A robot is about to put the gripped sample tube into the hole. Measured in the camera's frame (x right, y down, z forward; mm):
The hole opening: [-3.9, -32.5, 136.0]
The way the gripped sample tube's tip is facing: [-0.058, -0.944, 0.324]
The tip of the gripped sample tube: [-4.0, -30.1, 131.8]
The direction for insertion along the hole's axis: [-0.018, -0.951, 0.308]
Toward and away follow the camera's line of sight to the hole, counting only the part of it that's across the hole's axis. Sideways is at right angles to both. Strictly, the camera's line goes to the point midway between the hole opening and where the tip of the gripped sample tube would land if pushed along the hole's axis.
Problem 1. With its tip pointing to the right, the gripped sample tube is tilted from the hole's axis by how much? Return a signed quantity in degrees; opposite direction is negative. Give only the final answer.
-2

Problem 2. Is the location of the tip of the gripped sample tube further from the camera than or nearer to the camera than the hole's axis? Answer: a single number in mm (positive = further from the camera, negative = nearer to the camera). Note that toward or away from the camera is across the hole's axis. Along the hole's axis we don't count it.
-3.3

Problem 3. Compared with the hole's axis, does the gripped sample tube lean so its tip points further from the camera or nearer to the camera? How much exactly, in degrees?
1° further
